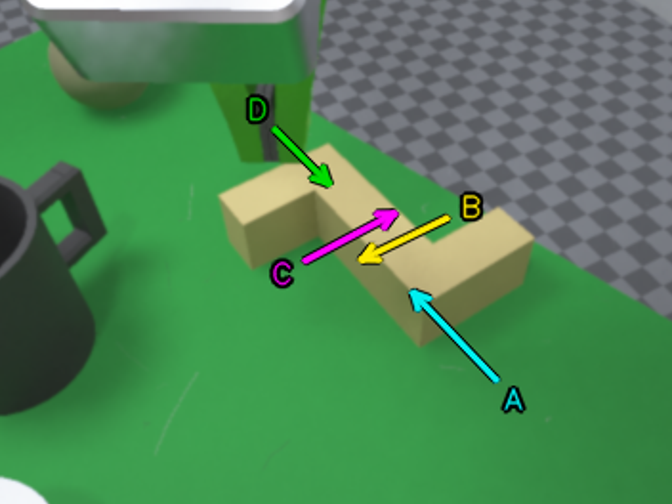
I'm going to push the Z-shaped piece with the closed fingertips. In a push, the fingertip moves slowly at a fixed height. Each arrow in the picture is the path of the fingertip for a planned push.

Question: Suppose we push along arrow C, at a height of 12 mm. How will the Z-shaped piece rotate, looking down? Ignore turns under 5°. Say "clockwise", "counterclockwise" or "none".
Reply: clockwise
